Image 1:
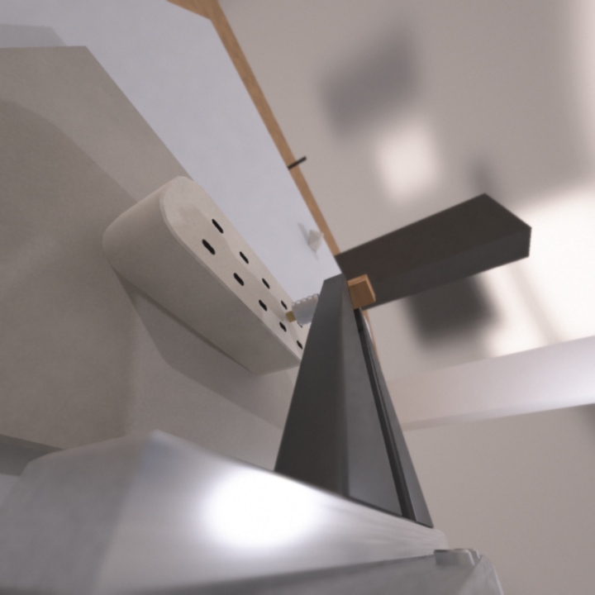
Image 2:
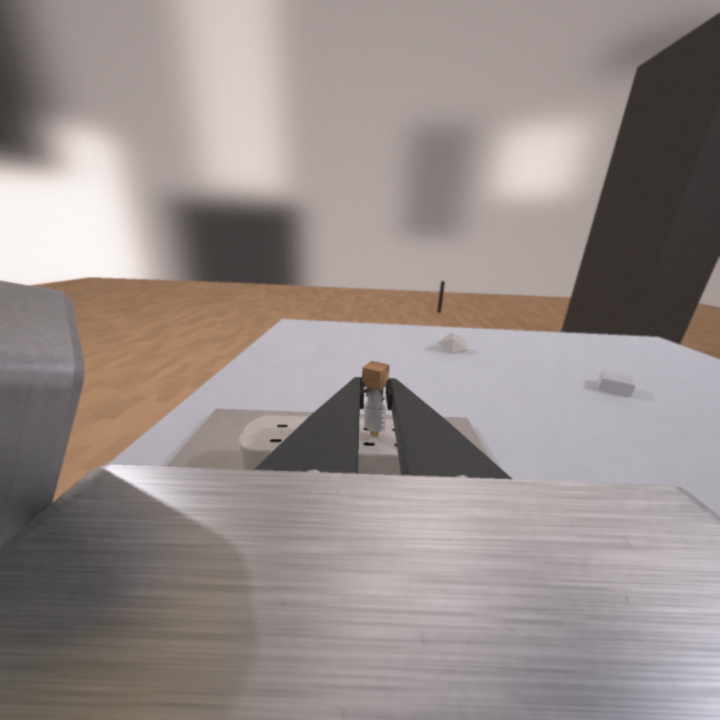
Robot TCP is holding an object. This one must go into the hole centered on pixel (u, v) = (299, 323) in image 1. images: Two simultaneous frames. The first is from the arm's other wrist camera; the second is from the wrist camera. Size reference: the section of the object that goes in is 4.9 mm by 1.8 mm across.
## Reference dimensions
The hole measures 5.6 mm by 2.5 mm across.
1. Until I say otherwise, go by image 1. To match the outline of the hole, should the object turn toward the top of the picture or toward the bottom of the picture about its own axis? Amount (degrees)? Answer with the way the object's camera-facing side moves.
Unclear from this view: probably between 19° down and 51° down. I'd look again from closer, or from another side.
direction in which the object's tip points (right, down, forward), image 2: [0.00, 0.92, 0.39]
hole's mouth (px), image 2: [397, 430]
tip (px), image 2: [374, 434]
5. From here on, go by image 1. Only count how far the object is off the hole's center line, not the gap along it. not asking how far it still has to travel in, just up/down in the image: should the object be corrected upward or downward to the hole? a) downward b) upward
a
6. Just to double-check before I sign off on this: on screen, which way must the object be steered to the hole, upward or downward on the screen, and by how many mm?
Downward, 4.3 mm
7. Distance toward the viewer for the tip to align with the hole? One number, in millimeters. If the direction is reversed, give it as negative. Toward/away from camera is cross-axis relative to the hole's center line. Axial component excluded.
-12.7
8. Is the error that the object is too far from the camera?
No
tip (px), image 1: [288, 317]
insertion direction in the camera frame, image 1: [-0.88, 0.33, 0.34]
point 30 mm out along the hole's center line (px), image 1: [358, 303]
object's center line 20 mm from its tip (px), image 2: [375, 399]
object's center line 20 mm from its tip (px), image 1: [329, 302]
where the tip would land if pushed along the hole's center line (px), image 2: [374, 435]
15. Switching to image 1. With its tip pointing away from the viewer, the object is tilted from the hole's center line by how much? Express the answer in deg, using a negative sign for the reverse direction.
2
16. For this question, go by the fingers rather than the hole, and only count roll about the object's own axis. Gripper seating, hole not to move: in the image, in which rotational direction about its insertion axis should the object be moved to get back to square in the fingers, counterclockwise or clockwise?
Counterclockwise
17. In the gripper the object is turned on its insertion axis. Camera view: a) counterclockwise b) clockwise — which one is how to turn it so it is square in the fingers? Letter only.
a
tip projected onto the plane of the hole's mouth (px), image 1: [286, 317]
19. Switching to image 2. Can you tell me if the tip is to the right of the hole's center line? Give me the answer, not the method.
no
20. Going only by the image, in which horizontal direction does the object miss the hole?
Leftward
